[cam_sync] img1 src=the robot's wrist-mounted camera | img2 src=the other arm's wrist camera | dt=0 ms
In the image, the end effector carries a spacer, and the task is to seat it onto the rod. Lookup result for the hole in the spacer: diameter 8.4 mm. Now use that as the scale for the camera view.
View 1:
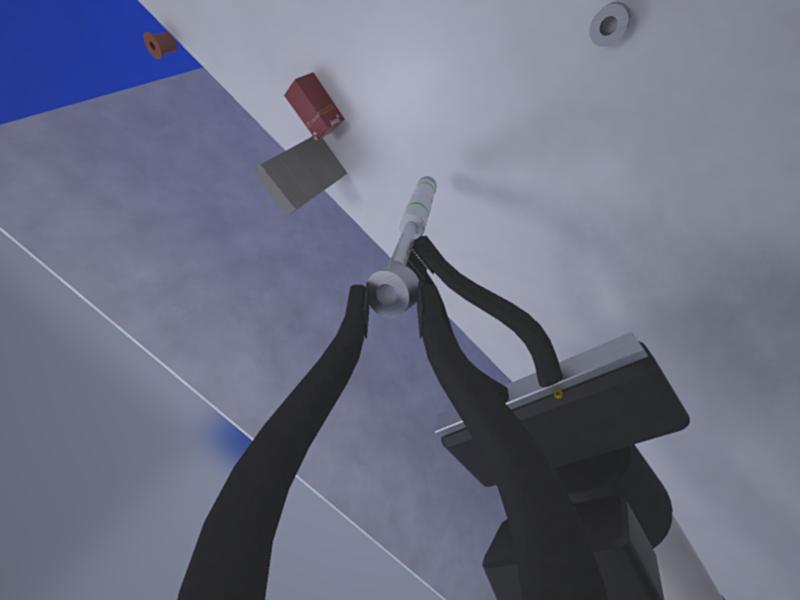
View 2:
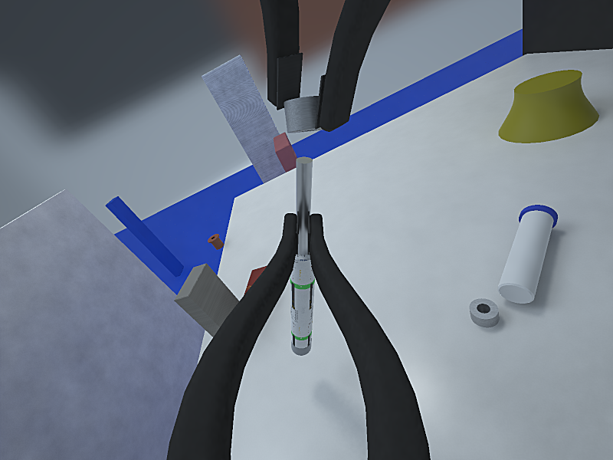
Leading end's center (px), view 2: (310, 130)
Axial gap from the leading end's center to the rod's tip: 13.5 mm
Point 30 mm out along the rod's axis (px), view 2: (305, 80)
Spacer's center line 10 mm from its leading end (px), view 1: (387, 294)
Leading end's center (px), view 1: (399, 286)
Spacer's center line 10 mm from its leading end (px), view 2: (307, 102)
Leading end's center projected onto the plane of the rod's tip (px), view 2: (309, 163)
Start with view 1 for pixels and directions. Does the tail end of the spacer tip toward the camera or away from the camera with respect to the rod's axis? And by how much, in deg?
Toward, 5°
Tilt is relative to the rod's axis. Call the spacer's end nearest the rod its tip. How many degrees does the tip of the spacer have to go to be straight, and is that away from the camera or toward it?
5°, toward the camera
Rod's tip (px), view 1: (395, 268)
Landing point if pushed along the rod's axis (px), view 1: (404, 271)
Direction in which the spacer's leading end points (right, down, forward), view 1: [0.44, -0.30, 0.84]
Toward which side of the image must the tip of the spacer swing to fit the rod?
Left
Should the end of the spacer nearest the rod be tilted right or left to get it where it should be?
left
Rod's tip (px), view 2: (304, 160)
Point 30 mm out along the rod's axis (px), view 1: (381, 305)
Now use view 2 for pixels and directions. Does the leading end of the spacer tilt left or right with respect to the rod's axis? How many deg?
Right, 7°
